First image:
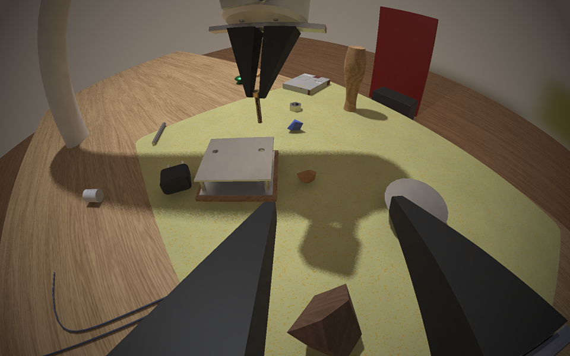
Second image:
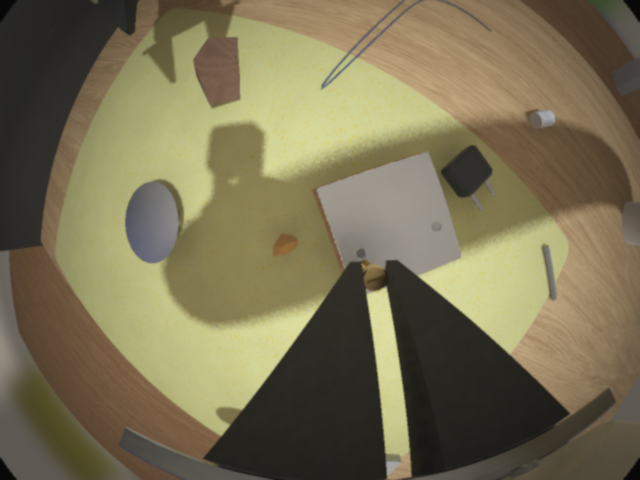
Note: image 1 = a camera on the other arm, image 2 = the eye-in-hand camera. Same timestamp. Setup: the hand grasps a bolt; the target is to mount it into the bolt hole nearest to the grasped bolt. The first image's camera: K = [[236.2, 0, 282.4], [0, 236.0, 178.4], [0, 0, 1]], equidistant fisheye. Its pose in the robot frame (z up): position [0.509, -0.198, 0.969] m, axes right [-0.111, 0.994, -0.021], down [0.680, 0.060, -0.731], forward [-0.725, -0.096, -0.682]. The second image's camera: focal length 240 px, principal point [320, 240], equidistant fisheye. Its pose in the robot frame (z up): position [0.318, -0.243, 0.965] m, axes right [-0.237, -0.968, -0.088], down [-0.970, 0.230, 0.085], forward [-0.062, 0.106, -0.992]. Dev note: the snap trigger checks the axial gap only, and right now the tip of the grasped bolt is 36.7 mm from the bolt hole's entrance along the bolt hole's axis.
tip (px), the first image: [260, 122]
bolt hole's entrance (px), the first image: [261, 149]
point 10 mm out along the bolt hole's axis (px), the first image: [260, 142]
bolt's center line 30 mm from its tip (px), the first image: [257, 97]
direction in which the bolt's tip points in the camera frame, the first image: [0.05, 0.71, 0.70]
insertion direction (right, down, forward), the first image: [0.02, 0.73, 0.68]
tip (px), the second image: [364, 264]
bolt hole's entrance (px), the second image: [361, 253]
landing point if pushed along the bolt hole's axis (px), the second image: [358, 253]
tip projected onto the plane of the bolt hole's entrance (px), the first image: [262, 150]
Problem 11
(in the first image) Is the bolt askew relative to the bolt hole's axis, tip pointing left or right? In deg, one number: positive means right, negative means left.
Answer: 2
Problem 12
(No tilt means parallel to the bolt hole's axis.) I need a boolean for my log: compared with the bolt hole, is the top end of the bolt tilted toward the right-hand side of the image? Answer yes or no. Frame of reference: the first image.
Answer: no
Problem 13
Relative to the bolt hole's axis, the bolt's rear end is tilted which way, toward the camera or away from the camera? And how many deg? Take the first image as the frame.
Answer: toward, 1 degree
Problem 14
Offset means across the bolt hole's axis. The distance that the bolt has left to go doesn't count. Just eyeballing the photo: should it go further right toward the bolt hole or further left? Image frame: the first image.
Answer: It should go further left.
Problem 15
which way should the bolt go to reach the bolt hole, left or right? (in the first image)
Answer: left
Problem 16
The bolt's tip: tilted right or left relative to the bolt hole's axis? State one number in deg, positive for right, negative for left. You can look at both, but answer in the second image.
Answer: -1
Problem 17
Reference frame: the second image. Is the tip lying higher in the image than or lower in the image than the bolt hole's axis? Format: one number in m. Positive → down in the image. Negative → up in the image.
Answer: 0.0001
